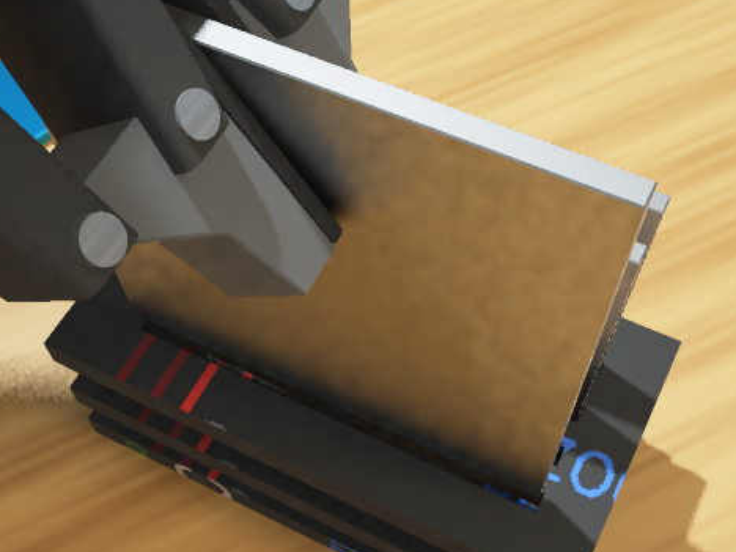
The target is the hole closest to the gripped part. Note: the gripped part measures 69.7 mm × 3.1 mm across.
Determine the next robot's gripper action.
It's lined up and straight, so slide it straight in.

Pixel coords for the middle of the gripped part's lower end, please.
(330, 394)

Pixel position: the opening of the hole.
(332, 407)

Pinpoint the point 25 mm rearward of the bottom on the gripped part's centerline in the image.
(318, 313)

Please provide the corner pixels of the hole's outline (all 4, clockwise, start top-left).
(151, 313), (544, 492), (535, 512), (139, 329)

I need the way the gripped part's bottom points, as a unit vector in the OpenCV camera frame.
[0.04, 0.45, 0.89]

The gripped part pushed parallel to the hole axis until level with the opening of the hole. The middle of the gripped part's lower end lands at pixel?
(332, 406)

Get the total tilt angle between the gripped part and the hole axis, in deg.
2
